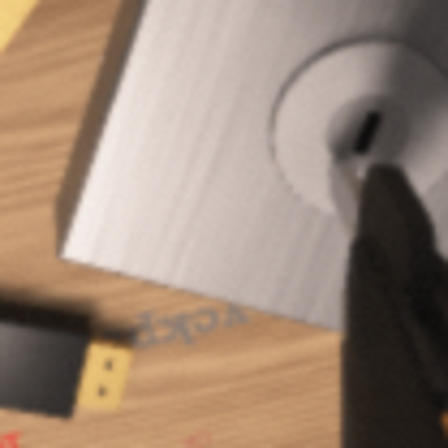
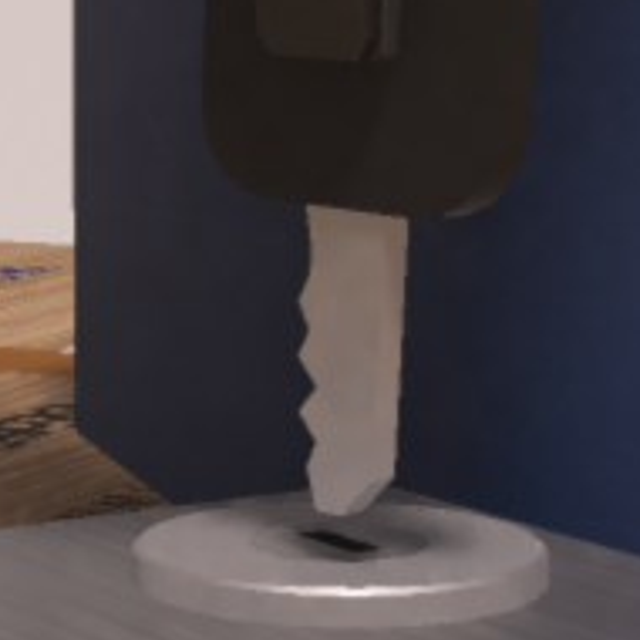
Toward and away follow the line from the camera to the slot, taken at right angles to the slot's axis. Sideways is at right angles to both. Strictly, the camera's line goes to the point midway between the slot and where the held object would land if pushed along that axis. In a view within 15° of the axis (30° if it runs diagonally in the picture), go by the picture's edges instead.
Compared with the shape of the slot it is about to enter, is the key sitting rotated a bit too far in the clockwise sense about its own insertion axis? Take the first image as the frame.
No

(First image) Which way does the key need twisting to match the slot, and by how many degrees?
Clockwise, 15°

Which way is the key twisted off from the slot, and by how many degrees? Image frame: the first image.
Counterclockwise, 15°

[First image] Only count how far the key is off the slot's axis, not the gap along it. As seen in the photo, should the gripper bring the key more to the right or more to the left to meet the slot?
It should bring it more to the right.

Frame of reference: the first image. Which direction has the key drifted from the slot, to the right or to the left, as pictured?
It has drifted to the left.

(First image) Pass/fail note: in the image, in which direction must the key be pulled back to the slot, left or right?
Right

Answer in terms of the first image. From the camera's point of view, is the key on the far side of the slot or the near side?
The far side

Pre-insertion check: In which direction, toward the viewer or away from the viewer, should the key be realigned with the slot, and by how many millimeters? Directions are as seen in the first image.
Toward the viewer, 0.6 mm

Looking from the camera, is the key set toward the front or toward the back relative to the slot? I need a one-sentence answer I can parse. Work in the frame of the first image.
It is set toward the back.

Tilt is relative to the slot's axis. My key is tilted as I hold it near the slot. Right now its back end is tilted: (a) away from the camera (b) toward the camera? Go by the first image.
a

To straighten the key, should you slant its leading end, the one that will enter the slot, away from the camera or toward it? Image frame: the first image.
away
